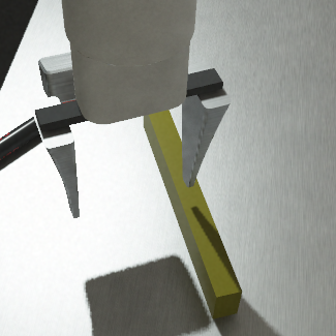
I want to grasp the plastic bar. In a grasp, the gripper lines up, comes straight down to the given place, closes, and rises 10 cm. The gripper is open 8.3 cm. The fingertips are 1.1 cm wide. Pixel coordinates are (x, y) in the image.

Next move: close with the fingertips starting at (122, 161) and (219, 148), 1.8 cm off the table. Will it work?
Yes
